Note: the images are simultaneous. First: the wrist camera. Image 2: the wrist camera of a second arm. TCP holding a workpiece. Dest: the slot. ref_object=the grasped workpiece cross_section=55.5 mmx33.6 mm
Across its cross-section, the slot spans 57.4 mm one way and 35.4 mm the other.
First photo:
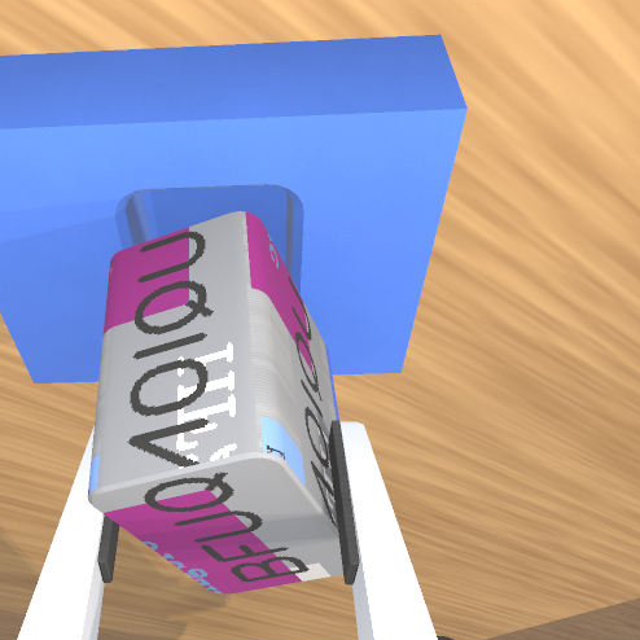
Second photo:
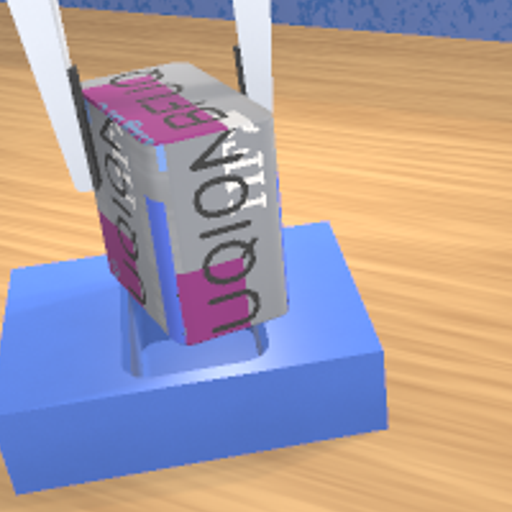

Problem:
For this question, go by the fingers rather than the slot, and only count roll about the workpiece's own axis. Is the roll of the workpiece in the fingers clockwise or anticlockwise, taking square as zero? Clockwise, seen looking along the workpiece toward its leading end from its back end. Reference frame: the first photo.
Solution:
Anticlockwise

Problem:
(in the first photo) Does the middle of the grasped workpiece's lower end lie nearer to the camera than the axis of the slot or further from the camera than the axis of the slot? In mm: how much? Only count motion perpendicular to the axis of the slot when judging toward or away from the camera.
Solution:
Nearer, 0.2 mm

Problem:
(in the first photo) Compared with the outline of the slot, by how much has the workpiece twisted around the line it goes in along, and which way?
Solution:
Anticlockwise, 20°.

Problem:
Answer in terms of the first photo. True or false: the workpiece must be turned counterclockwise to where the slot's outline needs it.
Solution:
False

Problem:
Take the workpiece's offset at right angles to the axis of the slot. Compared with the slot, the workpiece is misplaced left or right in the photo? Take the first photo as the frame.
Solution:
Right

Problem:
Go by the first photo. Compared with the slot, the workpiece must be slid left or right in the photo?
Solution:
Left

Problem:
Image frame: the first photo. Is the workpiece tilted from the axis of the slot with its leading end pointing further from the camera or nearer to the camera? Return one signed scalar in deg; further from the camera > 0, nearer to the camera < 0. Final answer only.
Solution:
0
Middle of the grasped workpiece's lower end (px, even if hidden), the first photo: (228, 311)
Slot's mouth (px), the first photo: (216, 289)
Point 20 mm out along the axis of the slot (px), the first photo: (215, 358)
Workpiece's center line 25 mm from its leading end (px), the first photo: (233, 404)
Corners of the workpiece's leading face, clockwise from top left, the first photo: (105, 256), (251, 206), (330, 357), (212, 389)
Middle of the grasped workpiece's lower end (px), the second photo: (196, 289)
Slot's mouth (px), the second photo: (190, 312)
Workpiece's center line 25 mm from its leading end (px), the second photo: (184, 206)
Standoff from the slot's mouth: 6.9 mm
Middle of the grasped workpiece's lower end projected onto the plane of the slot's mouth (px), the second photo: (200, 311)
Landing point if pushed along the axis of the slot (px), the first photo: (228, 289)
